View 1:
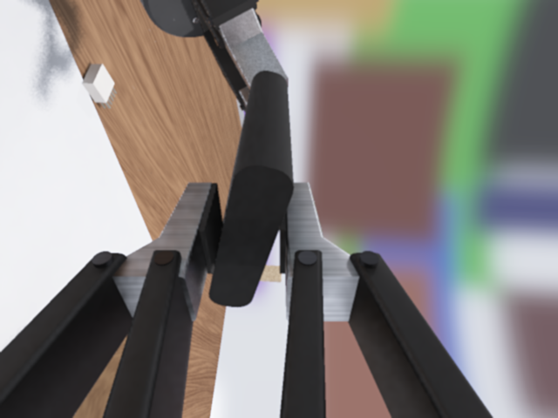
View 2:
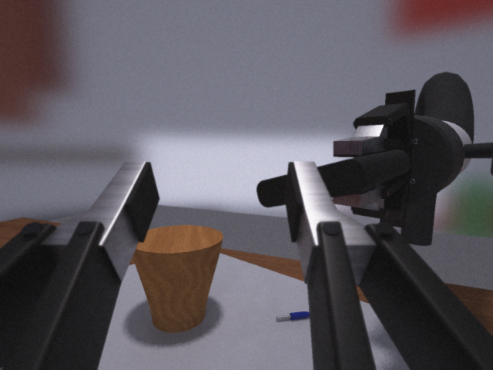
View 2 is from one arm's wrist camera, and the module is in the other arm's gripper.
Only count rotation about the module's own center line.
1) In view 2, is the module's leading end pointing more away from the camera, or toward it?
Toward

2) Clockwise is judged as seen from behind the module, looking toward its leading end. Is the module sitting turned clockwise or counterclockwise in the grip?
Clockwise

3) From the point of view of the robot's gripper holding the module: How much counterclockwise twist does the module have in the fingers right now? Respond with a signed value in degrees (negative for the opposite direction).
-15.2

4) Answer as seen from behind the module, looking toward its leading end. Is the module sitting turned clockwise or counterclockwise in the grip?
Clockwise

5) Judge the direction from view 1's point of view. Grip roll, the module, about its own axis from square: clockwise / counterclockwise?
Clockwise

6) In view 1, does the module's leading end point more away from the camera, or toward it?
Away
